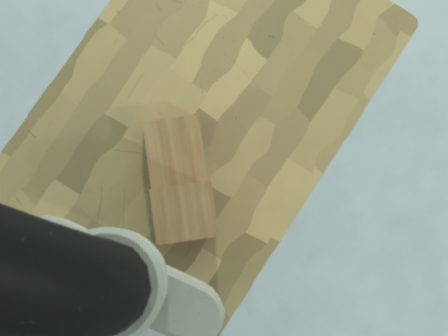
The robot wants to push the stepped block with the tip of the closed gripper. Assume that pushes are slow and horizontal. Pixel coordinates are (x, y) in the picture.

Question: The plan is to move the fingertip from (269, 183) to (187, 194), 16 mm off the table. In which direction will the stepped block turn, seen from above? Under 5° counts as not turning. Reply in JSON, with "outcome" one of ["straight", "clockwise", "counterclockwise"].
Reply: {"outcome": "straight"}

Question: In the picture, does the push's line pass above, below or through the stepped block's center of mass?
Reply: Through it

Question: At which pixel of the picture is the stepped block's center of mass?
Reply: (181, 195)
